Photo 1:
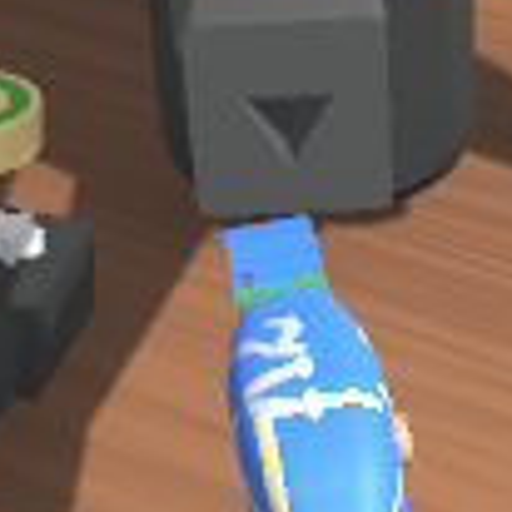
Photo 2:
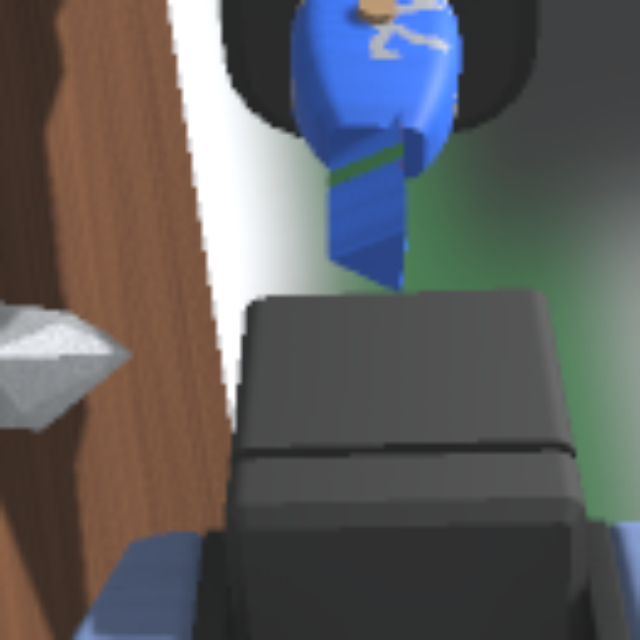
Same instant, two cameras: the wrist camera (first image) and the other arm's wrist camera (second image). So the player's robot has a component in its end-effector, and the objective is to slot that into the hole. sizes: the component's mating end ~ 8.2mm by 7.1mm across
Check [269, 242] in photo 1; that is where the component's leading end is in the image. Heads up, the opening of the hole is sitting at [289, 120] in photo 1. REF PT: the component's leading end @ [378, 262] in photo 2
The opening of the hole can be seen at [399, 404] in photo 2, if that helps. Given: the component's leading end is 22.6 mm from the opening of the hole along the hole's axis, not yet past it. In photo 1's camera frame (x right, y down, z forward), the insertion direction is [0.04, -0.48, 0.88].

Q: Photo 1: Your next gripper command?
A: Swing the component's rear end 7.9 degrees left, pivoting on its tip. Turn it 4.6 degrees clockwise, as seen from its rear end. Move the component 1.5 mm right and 1.6 mm closer to the camera. Then slide it straight in.
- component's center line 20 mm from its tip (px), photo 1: [296, 362]
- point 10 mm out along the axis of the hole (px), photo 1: [287, 165]
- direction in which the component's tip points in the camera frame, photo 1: [-0.10, -0.47, 0.88]
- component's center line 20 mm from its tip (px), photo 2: [375, 131]
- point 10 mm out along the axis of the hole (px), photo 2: [396, 329]
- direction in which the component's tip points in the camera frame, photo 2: [-0.03, 0.61, -0.79]
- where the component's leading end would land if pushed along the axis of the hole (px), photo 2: [382, 420]
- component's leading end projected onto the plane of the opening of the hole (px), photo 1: [274, 132]
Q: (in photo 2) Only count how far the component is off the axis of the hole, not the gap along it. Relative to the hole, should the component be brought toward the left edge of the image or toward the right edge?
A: It should be brought toward the right edge.
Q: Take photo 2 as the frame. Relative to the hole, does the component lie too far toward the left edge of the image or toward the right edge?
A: It lies too far toward the left edge.
